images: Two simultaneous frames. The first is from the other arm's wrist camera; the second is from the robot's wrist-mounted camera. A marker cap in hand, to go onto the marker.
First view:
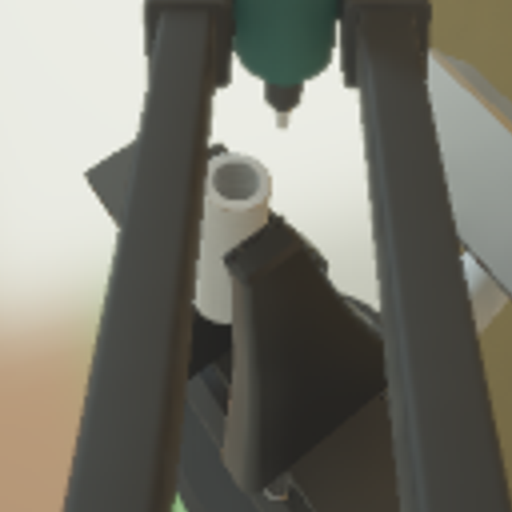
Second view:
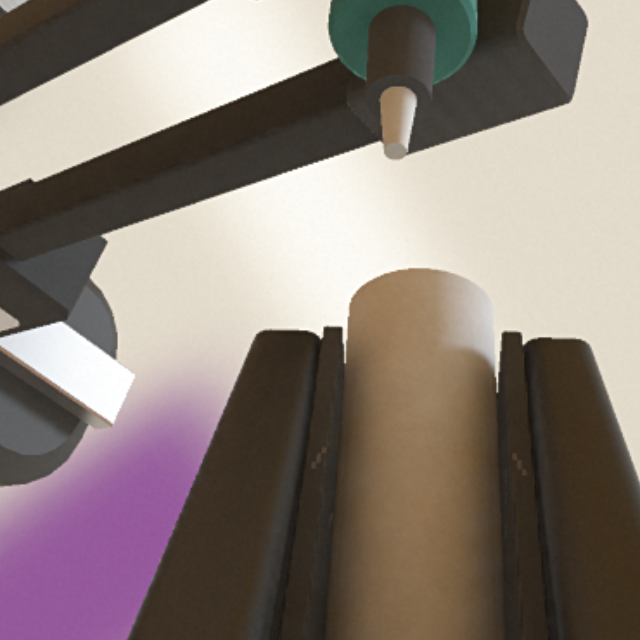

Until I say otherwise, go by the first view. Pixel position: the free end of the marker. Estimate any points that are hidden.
(282, 125)
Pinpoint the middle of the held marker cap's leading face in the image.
(236, 180)
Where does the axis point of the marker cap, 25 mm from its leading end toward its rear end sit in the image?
(227, 276)
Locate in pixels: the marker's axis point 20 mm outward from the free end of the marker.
(279, 206)
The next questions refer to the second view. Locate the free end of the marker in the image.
(395, 151)
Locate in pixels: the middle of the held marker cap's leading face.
(420, 310)
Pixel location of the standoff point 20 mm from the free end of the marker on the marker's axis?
(383, 350)
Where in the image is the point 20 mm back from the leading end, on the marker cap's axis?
(416, 563)
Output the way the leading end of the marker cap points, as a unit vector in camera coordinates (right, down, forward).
[0.03, -0.75, 0.66]
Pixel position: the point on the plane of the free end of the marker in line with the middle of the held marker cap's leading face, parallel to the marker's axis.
(423, 210)
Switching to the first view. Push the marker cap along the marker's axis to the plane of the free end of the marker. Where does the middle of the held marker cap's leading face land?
(235, 135)
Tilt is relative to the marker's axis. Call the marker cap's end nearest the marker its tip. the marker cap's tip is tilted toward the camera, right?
no
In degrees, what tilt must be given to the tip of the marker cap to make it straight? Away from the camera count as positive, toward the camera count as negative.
-2°
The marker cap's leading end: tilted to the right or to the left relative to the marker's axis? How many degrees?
right, 4 degrees
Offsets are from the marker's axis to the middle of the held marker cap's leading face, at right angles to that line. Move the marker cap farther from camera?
Yes
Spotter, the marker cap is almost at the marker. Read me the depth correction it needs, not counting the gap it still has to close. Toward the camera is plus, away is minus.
-1.8 mm
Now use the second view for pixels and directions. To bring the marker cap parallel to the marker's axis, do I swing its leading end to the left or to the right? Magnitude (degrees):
right, 1 degree
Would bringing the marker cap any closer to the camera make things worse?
No
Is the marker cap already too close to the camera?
No
